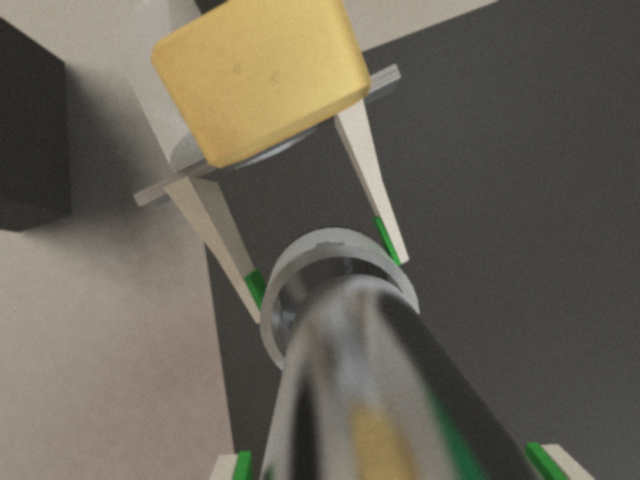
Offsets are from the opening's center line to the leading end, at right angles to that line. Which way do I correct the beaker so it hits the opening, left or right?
left

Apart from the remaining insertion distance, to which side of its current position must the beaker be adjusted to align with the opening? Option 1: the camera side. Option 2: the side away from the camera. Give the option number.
1

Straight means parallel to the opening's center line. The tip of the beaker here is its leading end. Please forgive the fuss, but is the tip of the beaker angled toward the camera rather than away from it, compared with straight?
Yes

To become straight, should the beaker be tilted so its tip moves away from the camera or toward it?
It should be tilted so its tip moves away from the camera.

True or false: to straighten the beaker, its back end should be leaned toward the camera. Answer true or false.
true
